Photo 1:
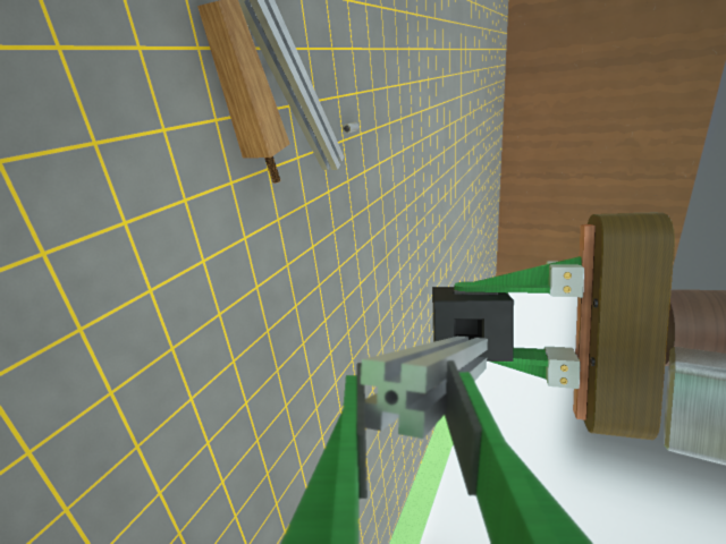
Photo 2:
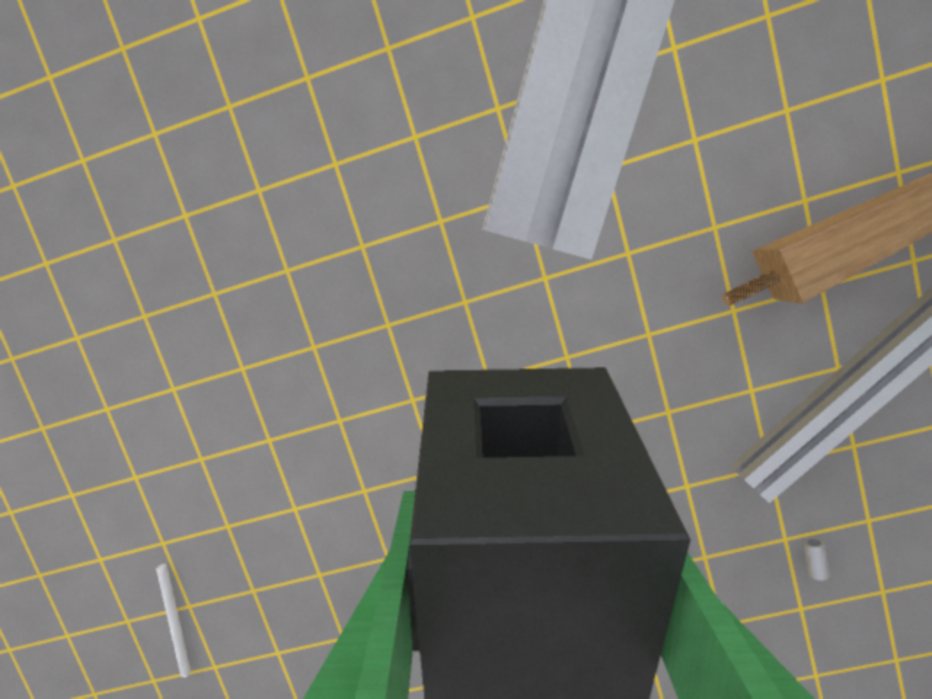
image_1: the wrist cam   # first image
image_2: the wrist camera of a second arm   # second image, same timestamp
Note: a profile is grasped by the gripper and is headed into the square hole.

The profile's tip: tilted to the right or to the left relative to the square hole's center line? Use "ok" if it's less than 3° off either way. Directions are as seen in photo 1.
Right

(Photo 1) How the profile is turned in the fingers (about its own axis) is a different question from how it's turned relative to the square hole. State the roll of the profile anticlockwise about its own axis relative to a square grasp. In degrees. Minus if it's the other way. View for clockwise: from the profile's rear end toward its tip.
-5

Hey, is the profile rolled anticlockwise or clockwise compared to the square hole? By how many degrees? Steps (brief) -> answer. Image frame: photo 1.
Across its tip, its midline runs from (471, 367) to (472, 337)
Matched to the square hole, that would run from (471, 367) to (471, 337)
So it's rolled about 2° clockwise
Answer: 2° clockwise

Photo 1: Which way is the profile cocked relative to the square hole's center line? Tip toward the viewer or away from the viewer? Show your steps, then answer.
Tip at (471, 352)
50 mm back along its center line: (454, 361)
If it were straight, that would be at (486, 398)
The difference has a component of 40.2 px toward the viewer
At about 2.4 px/mm, that's 40.2 / 2.4 = 16.8 mm
Its rear end leans asin(16.8 / 50) = 20° that way, so its tip points away from the viewer
Answer: Away

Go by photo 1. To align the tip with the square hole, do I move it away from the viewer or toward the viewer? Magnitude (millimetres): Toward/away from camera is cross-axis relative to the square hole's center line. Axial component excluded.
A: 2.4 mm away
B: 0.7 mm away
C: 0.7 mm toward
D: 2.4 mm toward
B

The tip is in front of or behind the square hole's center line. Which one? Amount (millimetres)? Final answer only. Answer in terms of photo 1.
0.7 mm in front

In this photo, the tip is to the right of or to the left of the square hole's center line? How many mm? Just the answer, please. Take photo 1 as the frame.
1.8 mm left
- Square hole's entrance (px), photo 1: (468, 332)
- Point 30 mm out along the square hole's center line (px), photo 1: (475, 351)
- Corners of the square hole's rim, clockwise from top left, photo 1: (455, 320), (482, 319), (482, 345), (455, 344)
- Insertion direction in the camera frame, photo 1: [0.14, -0.17, 0.97]
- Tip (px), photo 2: (532, 243)
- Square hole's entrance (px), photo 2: (524, 424)
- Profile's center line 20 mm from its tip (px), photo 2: (572, 103)
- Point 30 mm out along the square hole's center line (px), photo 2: (532, 259)
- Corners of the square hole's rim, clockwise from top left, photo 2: (479, 401), (561, 399), (577, 451), (482, 453)
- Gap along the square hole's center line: 31.9 mm
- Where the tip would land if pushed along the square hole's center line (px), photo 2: (524, 418)
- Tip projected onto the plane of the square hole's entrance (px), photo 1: (465, 332)

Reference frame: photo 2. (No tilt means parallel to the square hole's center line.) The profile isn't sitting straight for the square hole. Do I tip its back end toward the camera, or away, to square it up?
Toward

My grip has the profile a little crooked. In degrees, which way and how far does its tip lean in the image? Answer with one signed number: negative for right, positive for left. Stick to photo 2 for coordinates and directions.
14°

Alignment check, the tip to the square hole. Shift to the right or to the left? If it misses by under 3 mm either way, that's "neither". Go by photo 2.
neither
